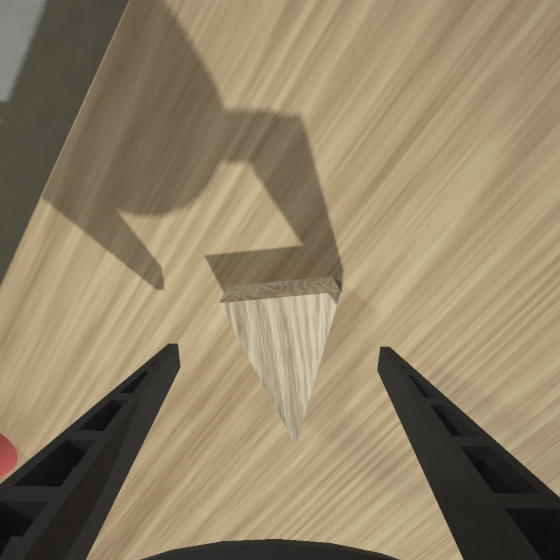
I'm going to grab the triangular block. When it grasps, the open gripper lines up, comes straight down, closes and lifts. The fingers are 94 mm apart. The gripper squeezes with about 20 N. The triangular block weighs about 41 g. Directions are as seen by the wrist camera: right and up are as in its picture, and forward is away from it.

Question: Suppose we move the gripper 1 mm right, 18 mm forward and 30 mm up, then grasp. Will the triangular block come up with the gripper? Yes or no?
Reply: Yes
